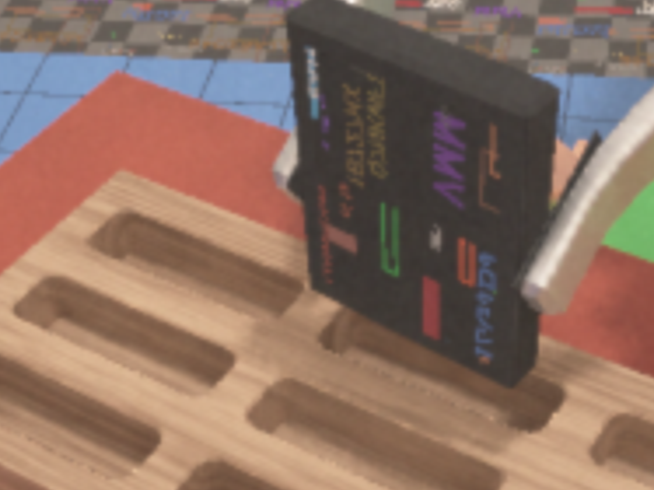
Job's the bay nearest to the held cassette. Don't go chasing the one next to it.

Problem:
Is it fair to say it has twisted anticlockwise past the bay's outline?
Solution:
No
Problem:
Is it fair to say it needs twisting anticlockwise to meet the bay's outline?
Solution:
Yes
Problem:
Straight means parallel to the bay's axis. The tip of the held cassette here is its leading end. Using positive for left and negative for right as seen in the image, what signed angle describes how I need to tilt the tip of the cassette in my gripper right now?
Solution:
-3.6°
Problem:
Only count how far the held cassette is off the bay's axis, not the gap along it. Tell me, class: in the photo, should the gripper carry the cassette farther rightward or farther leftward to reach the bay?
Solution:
It should carry it farther rightward.
